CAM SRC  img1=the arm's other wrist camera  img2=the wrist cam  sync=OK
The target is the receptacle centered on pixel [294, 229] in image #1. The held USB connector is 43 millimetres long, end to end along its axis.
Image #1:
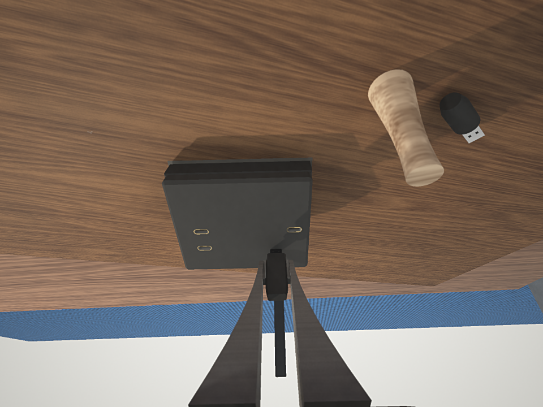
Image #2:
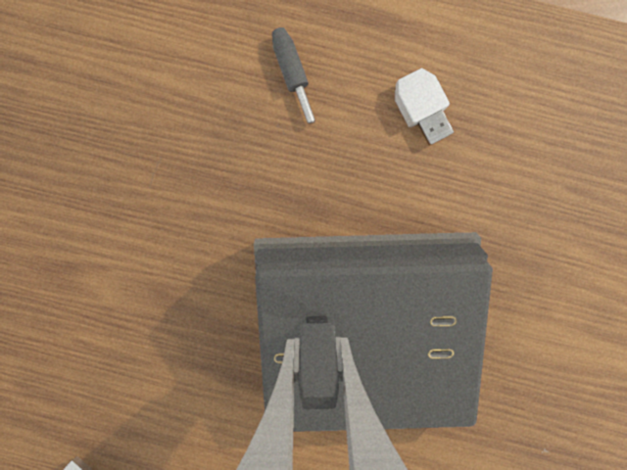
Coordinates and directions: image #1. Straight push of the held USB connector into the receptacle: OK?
Not yet. Swing the held USB connector's tail end 6.9° away from the viewer, pivoting on its tip. Shift the held USB connector 13 mm to the right and 17 mm toward the viewer. Then guide it straight in.
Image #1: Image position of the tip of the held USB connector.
[275, 250]
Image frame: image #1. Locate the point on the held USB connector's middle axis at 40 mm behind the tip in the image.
[276, 293]
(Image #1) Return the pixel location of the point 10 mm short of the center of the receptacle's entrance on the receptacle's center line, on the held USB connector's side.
[295, 239]
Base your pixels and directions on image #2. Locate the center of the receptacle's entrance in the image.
[286, 358]
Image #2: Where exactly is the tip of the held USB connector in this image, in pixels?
[316, 318]
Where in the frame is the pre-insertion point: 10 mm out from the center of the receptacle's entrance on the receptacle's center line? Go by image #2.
[285, 373]
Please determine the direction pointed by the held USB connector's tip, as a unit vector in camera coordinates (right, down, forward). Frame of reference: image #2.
[-0.01, -0.46, 0.89]
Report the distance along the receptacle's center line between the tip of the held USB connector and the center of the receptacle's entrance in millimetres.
0 mm
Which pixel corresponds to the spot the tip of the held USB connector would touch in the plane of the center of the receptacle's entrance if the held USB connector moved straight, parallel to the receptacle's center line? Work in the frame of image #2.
[316, 317]
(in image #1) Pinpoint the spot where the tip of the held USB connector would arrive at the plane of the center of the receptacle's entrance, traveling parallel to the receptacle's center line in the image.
[275, 249]
